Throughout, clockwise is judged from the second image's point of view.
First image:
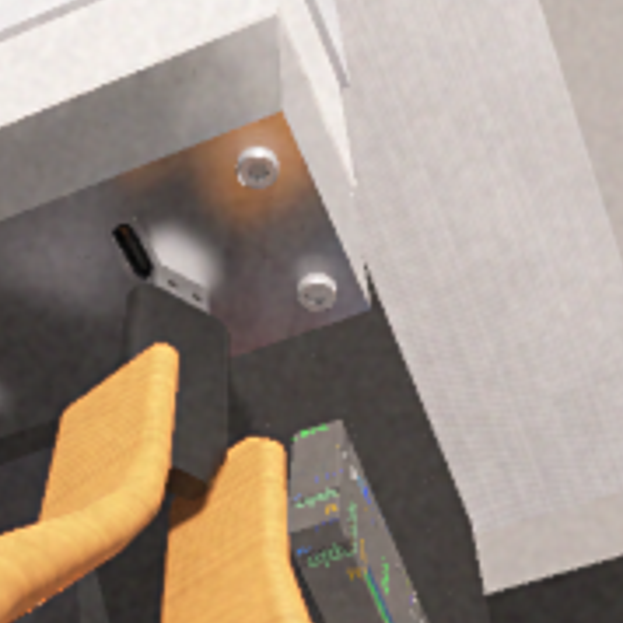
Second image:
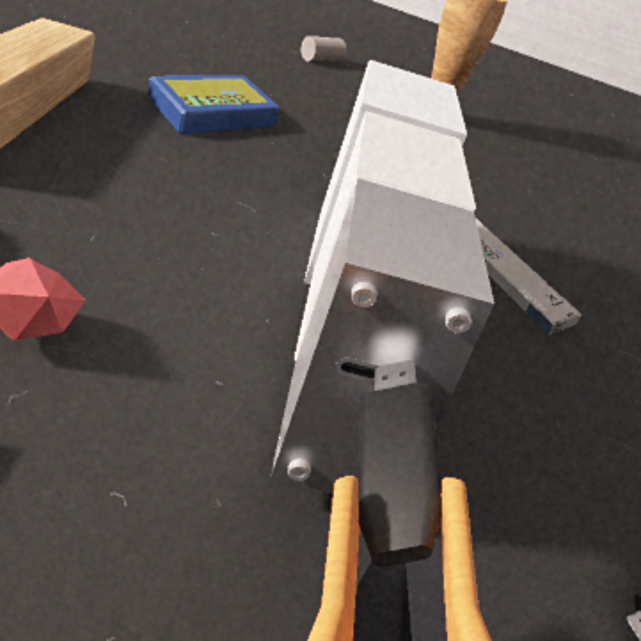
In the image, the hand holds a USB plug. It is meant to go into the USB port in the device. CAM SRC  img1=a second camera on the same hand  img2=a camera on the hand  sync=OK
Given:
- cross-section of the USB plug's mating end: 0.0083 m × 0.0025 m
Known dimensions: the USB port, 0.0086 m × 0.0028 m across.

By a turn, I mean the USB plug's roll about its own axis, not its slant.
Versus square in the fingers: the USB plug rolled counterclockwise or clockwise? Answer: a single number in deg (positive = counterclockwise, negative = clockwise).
14
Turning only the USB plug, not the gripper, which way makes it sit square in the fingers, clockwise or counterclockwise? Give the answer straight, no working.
clockwise
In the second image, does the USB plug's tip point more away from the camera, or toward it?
away
